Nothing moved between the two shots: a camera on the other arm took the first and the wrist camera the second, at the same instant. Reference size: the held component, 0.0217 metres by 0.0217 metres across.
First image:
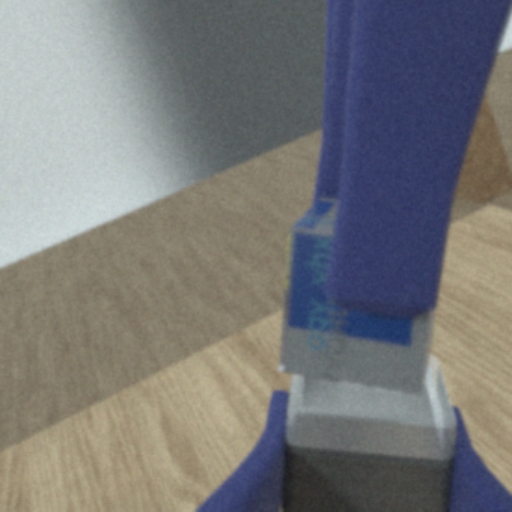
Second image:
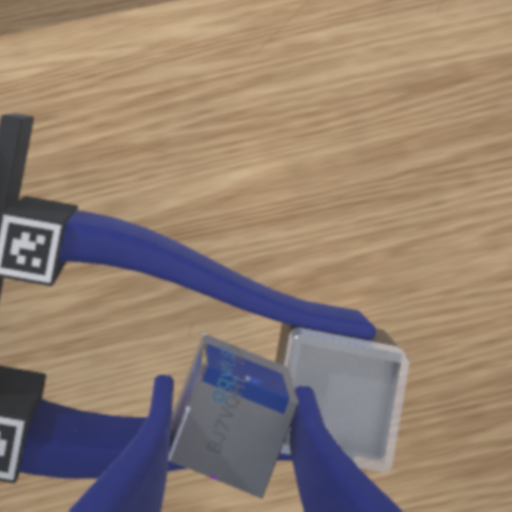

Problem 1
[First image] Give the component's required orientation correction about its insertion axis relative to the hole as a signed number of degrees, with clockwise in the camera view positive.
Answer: -10.8°
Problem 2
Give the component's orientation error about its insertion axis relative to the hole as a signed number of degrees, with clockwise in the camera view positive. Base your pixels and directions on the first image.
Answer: 10.8°
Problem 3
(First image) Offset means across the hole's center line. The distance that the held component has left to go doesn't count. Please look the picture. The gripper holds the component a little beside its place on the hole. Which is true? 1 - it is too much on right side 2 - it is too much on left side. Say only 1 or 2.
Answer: 2
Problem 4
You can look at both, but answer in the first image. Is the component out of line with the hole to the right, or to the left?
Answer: left
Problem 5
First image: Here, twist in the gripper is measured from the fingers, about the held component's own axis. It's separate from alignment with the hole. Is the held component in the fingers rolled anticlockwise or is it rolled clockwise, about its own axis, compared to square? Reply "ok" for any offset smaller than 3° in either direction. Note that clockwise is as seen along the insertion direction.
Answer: Clockwise
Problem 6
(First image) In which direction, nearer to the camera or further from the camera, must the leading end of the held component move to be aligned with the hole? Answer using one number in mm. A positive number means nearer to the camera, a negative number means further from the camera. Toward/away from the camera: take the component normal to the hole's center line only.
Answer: -32
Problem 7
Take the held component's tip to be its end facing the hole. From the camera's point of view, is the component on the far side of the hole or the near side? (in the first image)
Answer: The near side
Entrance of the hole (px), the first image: (369, 380)
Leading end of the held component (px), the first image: (360, 355)
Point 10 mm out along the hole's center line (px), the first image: (372, 331)
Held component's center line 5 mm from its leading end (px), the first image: (363, 325)
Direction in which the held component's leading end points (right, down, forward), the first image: [-0.07, 1.00, 0.06]
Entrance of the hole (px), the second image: (342, 403)
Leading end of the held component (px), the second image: (229, 392)
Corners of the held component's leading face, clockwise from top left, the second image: (203, 332), (287, 366), (255, 452), (170, 417)
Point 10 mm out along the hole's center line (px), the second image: (350, 419)
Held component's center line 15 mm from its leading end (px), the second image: (231, 417)
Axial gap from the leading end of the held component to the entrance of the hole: 19 mm
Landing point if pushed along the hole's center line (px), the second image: (226, 366)
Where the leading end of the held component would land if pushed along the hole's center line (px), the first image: (352, 466)
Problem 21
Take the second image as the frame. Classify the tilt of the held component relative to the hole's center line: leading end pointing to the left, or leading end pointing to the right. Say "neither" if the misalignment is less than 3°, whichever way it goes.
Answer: neither
